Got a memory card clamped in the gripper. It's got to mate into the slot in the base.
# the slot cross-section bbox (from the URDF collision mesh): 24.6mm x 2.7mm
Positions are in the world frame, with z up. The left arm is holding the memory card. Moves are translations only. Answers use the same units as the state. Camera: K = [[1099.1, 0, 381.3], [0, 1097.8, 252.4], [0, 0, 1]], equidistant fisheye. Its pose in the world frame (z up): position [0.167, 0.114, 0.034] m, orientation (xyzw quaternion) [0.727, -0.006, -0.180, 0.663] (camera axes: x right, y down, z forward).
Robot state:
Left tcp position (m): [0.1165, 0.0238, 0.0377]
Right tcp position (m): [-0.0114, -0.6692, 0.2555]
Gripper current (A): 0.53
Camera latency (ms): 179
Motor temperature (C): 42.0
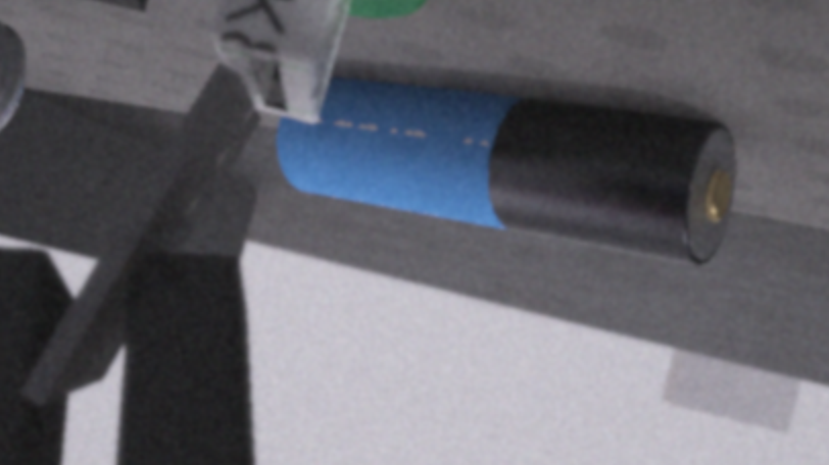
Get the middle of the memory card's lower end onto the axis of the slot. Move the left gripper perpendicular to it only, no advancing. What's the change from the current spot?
[0.0013, -0.0026, 0.0000]
